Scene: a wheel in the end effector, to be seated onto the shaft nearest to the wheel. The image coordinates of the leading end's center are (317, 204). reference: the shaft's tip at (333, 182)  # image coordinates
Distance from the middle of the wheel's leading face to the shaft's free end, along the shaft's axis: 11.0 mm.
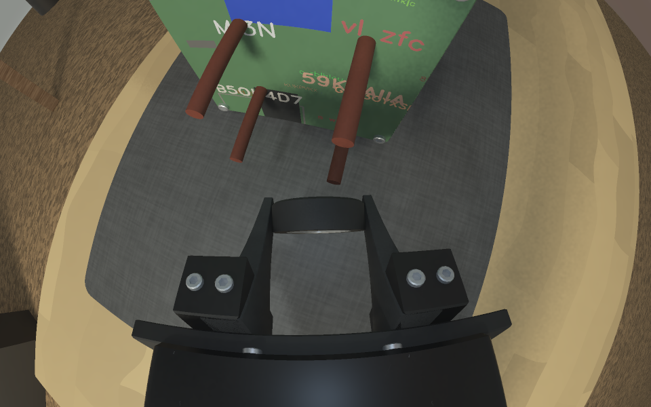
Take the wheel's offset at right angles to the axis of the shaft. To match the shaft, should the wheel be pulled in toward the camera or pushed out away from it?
Pushed out
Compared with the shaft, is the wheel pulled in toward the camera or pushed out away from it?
Pulled in
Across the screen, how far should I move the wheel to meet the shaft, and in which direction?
4.0 mm to the right
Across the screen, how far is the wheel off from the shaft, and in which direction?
4.0 mm to the left
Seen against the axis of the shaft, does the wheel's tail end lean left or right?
Right
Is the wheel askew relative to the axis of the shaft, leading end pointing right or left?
Left
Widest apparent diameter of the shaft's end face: 14 px
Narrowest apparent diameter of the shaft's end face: 3 px
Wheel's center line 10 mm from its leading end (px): (318, 229)
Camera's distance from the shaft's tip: 11.0 cm
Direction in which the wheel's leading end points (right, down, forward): [-0.03, -0.99, 0.15]
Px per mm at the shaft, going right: 2.4
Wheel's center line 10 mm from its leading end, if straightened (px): (311, 229)
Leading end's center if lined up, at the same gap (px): (327, 208)
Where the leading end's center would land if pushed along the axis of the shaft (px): (324, 177)
